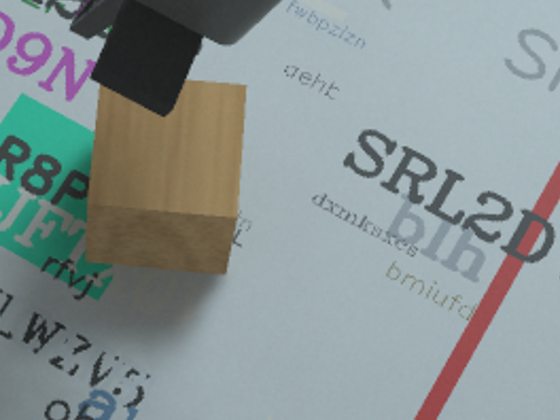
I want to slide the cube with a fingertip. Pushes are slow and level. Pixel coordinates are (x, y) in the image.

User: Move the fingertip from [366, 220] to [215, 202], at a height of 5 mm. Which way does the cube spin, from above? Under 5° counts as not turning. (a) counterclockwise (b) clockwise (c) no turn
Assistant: c
